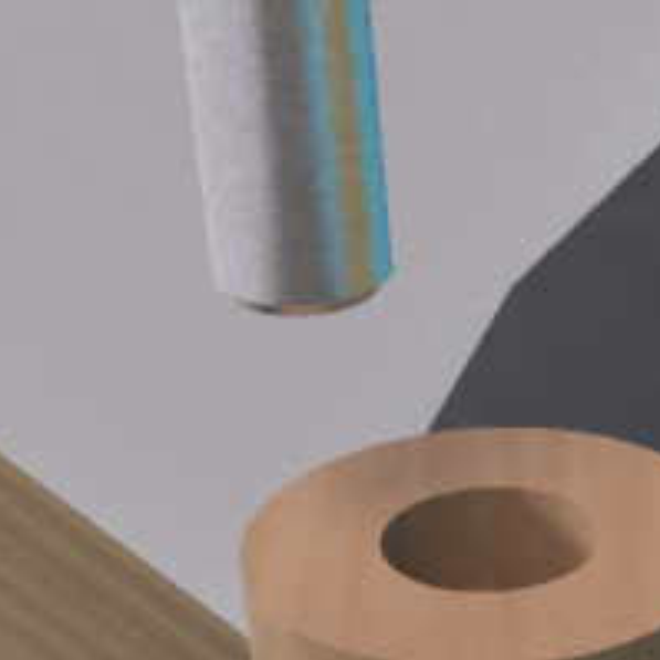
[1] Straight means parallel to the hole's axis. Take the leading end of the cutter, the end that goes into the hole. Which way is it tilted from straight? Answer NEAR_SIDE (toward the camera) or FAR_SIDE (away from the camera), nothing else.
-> NEAR_SIDE
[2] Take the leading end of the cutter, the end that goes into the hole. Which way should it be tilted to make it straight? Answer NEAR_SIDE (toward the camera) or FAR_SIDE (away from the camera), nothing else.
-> FAR_SIDE
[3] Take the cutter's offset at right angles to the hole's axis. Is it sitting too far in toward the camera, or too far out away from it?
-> Too far out away from it
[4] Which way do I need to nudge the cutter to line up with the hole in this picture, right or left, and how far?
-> Right, 6.7 mm
